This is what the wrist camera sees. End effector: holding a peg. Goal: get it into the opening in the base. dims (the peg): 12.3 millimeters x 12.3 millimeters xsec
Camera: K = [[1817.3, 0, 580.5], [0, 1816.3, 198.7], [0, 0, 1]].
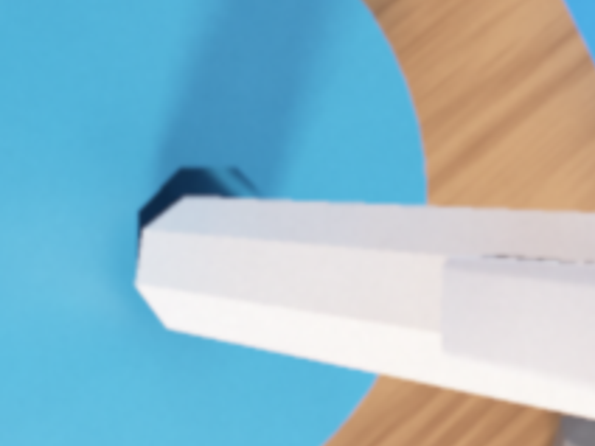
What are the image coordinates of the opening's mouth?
[208, 240]
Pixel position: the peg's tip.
[202, 265]
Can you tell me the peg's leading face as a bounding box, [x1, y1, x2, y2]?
[137, 198, 265, 331]
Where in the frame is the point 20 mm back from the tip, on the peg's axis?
[288, 275]
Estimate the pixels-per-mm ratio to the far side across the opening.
9.8
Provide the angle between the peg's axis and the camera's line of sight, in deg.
21
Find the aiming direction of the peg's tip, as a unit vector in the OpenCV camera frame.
[-0.54, -0.02, 0.84]
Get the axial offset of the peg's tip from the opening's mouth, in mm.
4
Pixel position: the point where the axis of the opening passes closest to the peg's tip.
[225, 241]
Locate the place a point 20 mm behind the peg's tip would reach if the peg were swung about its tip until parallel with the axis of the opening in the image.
[288, 275]
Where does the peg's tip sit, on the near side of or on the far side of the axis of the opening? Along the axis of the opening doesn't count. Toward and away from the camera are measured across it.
Near side
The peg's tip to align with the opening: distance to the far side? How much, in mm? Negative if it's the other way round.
+2
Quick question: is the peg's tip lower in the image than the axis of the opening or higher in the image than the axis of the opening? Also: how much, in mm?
2 mm lower
